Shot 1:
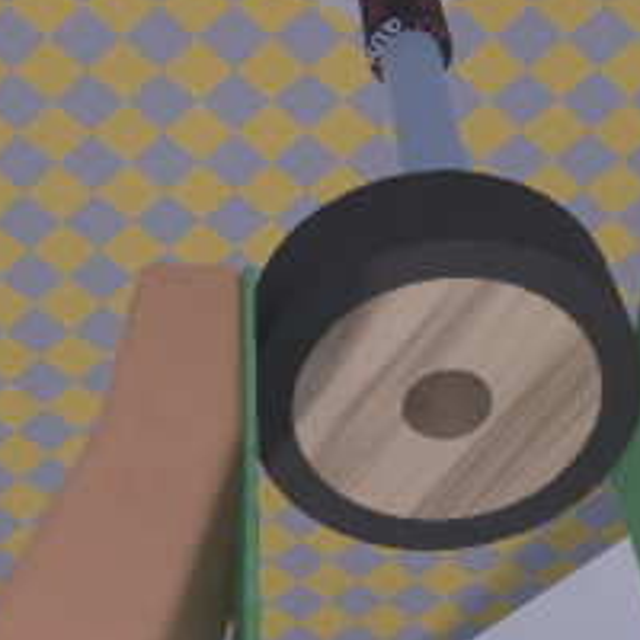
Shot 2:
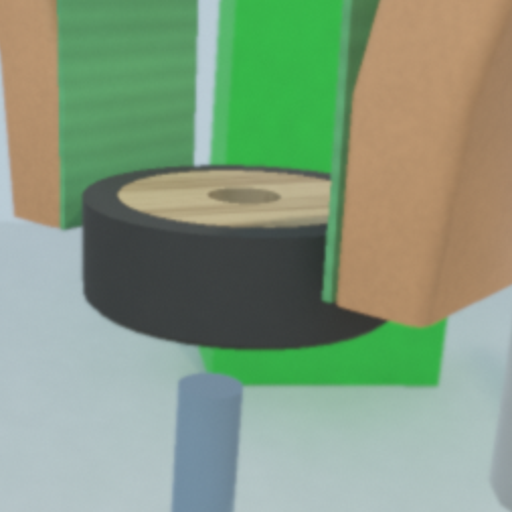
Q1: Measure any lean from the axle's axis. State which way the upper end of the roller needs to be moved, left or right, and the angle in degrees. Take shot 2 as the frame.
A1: Right, 1.6 degrees
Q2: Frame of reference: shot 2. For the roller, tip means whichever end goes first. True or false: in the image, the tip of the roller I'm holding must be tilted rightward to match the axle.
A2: False
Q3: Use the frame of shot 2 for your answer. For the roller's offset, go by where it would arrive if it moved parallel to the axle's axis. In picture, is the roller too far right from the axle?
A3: Yes
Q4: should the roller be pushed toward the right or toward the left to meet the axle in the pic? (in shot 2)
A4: toward the left
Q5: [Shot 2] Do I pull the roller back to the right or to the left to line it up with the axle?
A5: left
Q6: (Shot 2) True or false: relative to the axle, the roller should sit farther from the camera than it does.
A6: True
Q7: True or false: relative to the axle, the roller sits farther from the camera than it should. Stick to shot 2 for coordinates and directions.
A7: False
